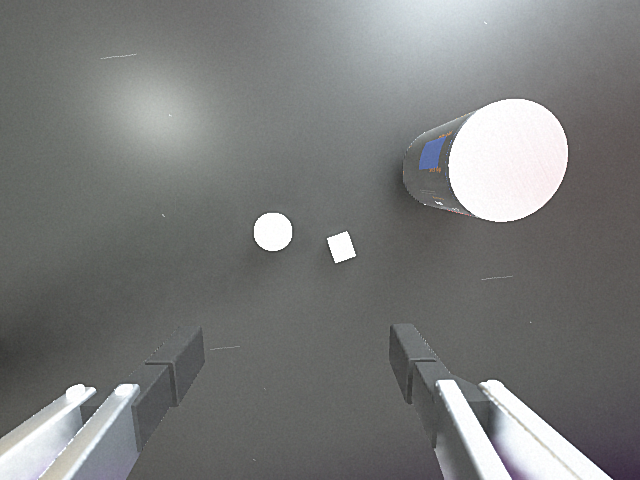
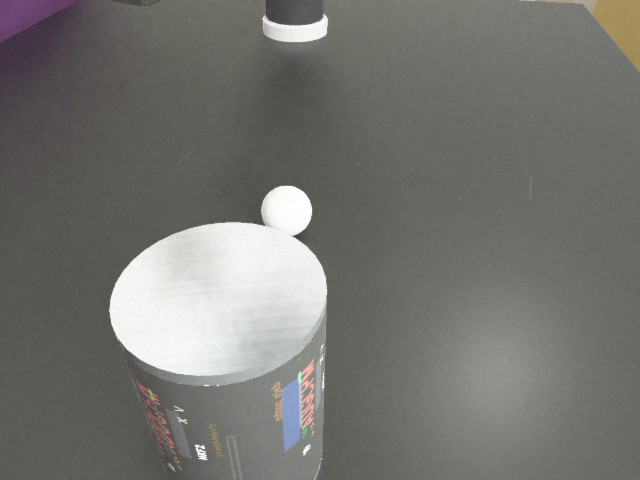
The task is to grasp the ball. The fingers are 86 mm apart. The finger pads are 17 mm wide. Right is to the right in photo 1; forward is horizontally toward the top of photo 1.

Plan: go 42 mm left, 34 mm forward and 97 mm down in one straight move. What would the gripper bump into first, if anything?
Nothing
